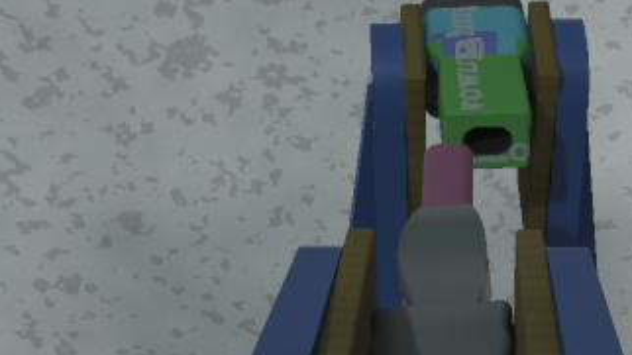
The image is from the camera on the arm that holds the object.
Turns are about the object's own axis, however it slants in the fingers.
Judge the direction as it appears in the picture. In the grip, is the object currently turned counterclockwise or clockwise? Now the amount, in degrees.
Counterclockwise, 6°
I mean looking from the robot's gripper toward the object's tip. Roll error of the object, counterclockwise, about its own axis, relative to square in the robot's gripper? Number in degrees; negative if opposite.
6
